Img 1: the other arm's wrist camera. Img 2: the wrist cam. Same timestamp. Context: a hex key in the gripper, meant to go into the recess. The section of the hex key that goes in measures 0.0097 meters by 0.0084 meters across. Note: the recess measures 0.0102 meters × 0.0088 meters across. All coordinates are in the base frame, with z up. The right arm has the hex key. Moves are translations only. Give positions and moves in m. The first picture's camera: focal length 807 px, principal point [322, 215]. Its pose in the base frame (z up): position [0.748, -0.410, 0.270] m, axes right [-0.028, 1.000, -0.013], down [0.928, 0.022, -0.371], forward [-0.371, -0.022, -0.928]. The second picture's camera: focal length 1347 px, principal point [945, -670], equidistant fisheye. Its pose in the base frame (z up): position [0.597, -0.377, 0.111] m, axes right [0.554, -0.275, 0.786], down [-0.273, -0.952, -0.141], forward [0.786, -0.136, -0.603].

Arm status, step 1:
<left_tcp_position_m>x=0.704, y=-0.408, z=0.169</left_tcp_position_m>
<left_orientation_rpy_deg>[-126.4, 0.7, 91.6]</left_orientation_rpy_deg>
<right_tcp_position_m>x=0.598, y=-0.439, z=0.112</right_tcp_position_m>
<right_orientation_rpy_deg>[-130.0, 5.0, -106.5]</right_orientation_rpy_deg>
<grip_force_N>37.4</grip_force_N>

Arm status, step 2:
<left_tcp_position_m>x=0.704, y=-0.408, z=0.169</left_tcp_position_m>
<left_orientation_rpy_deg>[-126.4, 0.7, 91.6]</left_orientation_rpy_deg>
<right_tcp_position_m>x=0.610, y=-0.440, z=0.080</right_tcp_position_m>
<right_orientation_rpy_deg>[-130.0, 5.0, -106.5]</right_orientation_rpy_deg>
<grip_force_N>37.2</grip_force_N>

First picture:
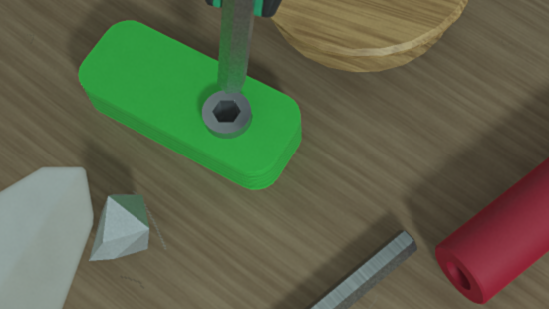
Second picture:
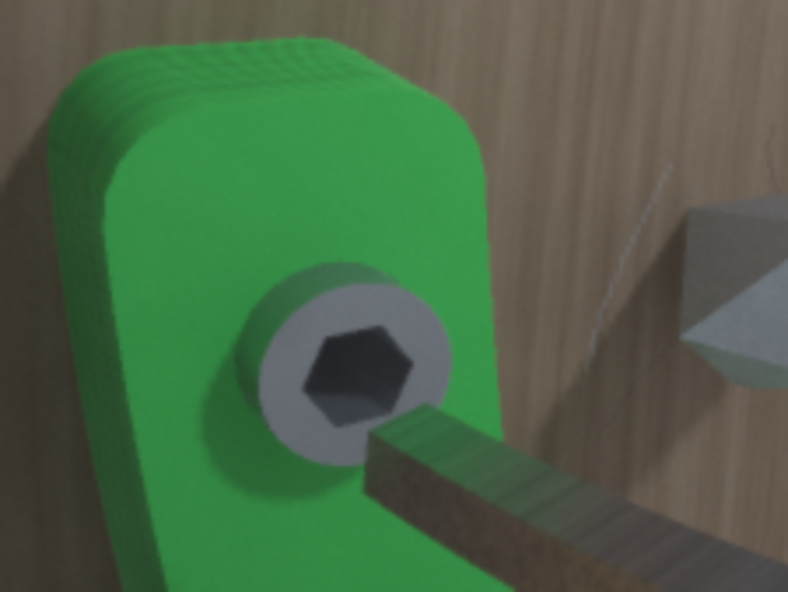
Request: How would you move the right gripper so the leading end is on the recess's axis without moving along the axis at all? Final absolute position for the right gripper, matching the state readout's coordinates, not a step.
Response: x=0.613, y=-0.443, z=0.080

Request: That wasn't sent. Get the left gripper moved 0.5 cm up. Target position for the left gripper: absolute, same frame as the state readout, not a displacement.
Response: x=0.704, y=-0.408, z=0.174
